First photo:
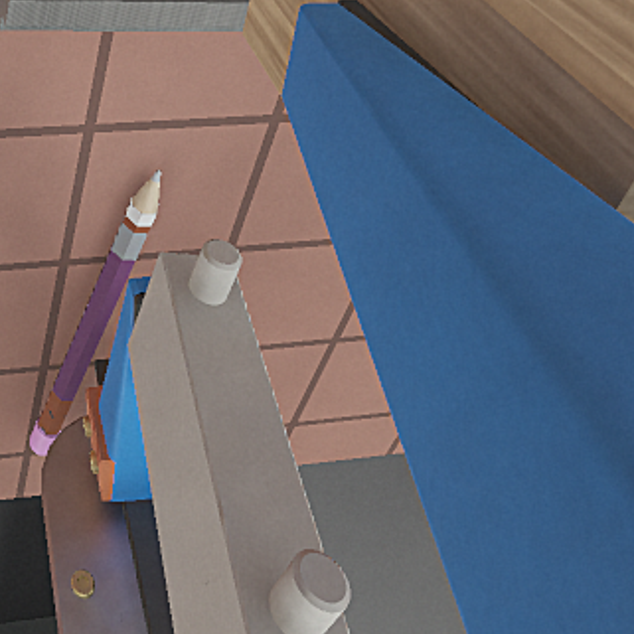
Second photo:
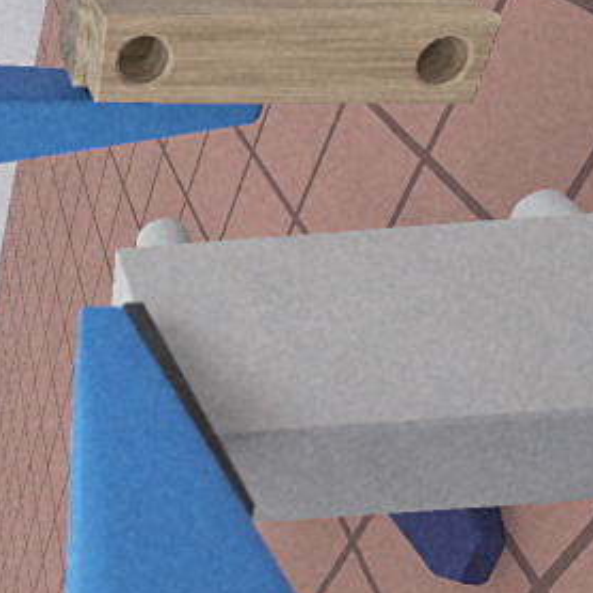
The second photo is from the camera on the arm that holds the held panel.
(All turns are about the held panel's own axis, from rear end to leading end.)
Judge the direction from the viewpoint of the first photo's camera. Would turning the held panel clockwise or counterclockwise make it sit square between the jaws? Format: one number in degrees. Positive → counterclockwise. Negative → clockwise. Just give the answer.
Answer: +4
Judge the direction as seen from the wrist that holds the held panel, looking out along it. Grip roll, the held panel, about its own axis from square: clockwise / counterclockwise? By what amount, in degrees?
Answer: counterclockwise, 4°
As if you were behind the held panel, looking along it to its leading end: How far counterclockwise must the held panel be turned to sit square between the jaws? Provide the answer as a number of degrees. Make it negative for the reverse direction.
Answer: -4
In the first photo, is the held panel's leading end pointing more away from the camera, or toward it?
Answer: toward
